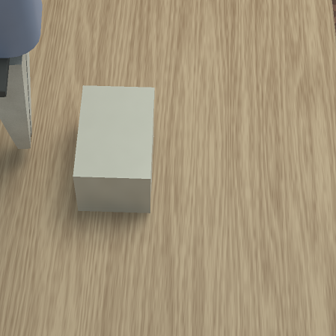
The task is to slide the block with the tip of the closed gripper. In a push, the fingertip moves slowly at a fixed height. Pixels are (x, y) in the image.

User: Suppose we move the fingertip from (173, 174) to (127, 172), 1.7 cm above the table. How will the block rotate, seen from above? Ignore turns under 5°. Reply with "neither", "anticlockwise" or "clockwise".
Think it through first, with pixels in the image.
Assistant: In the image, it goes mostly left.
The center of mass is at (116, 148). Projected to the push's height, it's at (116, 153).
The push's line passes below the center of mass.
Pushing left, below the center of mass, turns it clockwise.
Answer: clockwise
